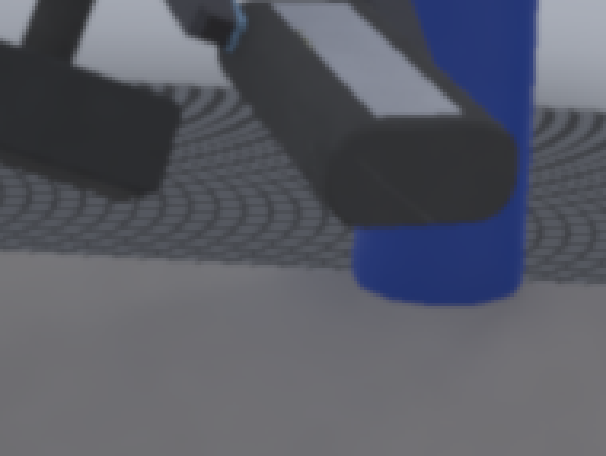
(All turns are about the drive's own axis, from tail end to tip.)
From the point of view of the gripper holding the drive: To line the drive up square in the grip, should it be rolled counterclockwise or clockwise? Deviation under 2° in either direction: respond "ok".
counterclockwise

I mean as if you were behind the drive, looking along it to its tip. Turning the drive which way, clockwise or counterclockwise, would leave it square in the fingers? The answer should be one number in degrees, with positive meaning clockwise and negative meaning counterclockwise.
-19

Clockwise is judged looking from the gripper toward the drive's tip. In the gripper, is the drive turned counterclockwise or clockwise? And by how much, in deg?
clockwise, 19°
